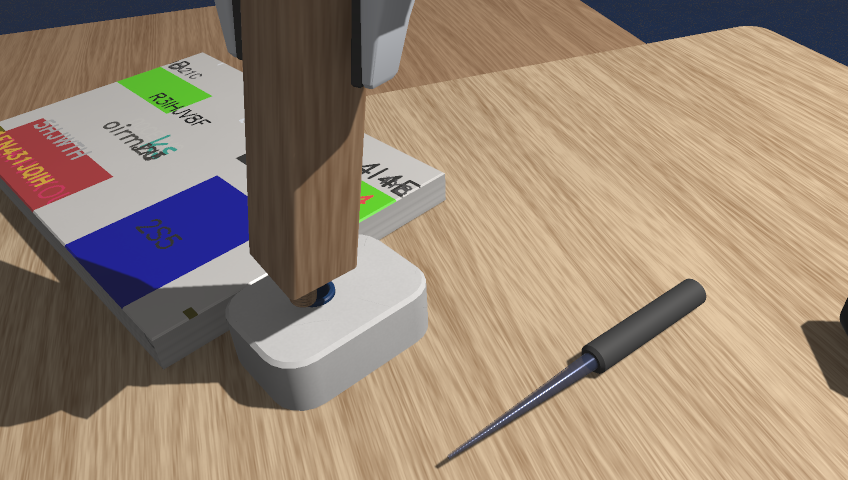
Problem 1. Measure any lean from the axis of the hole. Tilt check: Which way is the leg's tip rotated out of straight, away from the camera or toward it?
The tip is rotated 10° away from the camera.
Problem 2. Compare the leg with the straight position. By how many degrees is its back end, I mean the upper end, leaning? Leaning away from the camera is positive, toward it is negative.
-10°
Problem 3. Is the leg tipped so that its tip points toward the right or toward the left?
Its tip points toward the left.
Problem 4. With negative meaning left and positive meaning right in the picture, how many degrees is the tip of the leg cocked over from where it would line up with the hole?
-8°
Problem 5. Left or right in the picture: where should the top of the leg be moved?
Left
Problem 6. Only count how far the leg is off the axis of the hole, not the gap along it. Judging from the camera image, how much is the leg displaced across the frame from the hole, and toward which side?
3.6 mm toward the left
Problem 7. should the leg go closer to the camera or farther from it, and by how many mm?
farther from the camera, 3.5 mm
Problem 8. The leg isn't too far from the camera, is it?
No, it isn't.
